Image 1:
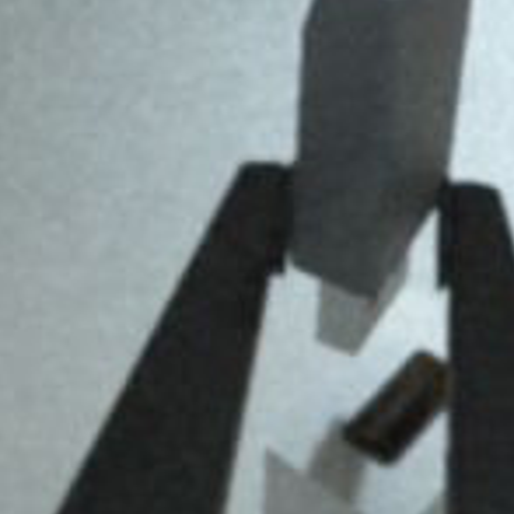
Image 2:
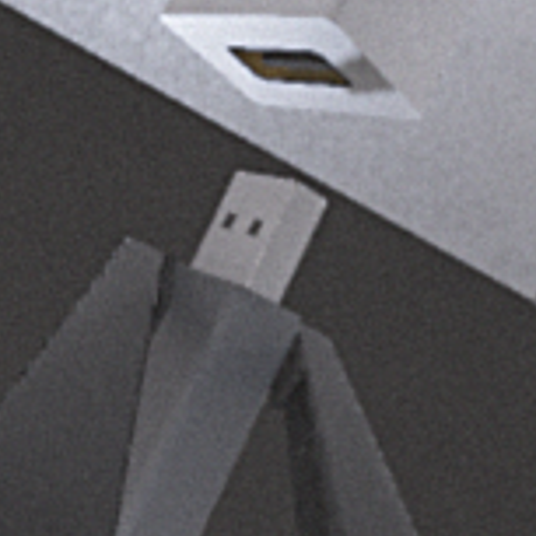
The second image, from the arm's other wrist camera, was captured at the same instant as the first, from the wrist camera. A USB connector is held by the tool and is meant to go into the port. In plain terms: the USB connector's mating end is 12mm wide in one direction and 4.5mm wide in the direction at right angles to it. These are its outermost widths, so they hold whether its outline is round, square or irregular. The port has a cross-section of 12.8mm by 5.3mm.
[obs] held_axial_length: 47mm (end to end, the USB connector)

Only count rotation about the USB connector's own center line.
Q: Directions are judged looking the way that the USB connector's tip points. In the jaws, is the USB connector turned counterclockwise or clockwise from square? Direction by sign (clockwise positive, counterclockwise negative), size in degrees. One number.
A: +23
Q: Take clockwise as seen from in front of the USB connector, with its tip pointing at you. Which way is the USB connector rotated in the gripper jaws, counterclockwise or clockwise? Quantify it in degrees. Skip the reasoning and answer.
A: 23 deg counterclockwise
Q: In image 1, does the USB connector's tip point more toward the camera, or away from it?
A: Away
